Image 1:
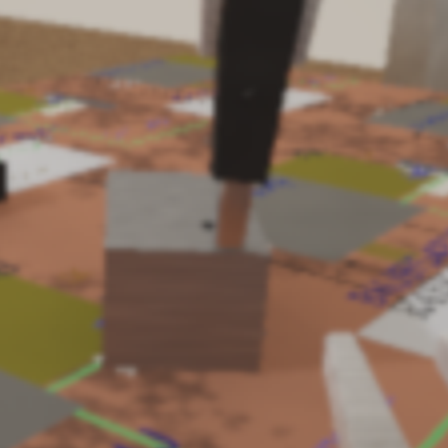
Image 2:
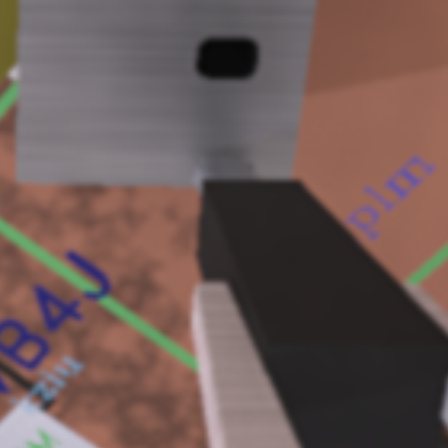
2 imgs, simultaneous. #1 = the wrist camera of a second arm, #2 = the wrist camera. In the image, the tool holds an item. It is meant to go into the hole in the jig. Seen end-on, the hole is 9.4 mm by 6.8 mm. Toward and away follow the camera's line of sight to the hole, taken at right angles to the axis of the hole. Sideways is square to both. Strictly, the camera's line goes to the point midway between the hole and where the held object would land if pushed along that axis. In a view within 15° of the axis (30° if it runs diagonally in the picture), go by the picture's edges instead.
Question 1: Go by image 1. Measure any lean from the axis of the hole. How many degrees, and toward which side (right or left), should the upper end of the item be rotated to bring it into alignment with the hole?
3° to the left
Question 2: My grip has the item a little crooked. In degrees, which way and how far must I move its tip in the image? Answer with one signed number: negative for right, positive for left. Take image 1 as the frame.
-3°
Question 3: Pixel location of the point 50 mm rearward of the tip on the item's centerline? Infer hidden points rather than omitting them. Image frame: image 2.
(305, 327)
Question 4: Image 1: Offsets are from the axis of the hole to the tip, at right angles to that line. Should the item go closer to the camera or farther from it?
Farther
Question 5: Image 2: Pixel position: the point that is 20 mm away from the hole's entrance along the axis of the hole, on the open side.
(247, 108)
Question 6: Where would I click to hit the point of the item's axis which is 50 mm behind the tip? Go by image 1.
(253, 52)
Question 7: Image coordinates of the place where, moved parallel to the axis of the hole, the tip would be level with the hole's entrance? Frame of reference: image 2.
(221, 170)
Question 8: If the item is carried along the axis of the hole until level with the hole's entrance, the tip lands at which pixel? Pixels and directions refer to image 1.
(227, 248)
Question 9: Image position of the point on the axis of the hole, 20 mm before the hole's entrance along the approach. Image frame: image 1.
(223, 156)
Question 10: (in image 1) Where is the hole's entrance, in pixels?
(217, 225)
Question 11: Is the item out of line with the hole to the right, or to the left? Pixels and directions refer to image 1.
right
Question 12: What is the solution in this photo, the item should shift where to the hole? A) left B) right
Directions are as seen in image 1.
A
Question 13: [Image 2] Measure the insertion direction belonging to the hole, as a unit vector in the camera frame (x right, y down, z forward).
[0.06, -0.47, 0.88]
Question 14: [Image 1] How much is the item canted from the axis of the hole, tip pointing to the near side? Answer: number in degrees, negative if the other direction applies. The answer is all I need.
+4
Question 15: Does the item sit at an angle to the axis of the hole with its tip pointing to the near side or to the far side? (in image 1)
Near side
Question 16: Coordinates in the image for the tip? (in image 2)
(222, 172)
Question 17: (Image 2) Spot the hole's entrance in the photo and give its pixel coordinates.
(227, 58)
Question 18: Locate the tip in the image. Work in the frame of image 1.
(228, 245)
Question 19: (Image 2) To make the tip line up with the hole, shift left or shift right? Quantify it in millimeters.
Right, 6.4 mm
